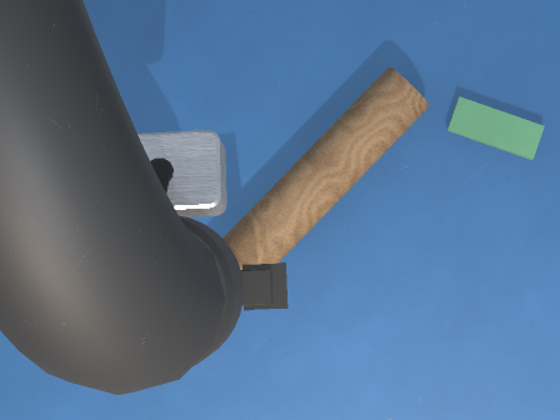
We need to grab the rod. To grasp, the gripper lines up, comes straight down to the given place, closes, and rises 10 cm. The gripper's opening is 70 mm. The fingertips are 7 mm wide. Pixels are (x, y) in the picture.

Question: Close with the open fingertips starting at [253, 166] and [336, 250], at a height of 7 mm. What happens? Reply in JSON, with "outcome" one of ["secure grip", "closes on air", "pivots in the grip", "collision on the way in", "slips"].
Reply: {"outcome": "secure grip"}
